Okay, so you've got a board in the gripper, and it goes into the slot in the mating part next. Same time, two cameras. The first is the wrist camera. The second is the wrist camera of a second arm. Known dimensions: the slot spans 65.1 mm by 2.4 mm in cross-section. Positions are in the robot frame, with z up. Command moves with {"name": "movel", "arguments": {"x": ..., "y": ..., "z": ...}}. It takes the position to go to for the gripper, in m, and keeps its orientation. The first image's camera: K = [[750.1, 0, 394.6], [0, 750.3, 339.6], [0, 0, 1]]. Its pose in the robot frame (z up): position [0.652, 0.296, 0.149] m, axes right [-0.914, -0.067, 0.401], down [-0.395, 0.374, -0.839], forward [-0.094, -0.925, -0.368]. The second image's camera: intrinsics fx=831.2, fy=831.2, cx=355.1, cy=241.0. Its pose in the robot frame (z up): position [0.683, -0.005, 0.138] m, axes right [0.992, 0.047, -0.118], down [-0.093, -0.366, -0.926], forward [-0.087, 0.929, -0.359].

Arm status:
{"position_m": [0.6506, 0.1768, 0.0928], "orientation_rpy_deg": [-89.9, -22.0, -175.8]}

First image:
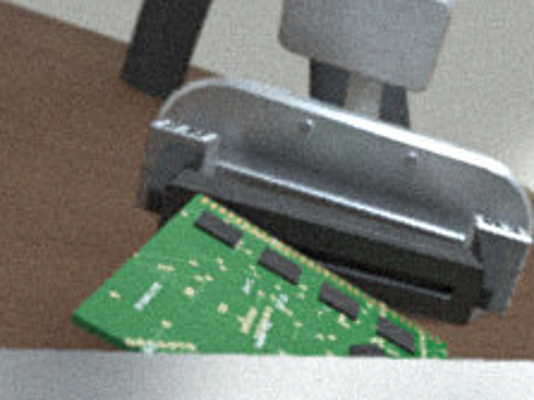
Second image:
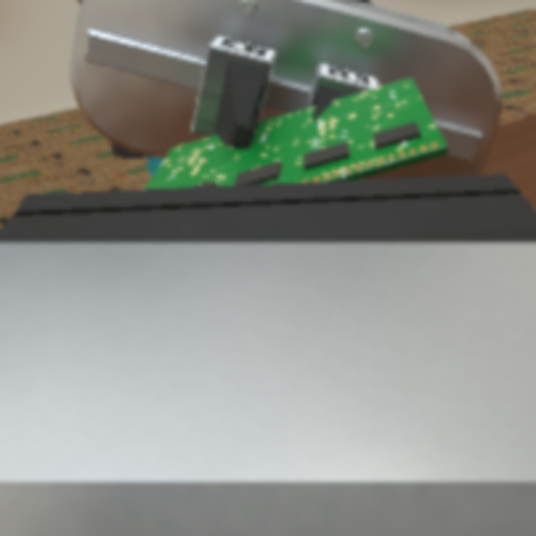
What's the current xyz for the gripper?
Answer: [0.6506, 0.1768, 0.0928]

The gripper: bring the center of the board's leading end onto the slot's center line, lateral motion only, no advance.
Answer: {"name": "movel", "arguments": {"x": 0.6505, "y": 0.1768, "z": 0.0928}}
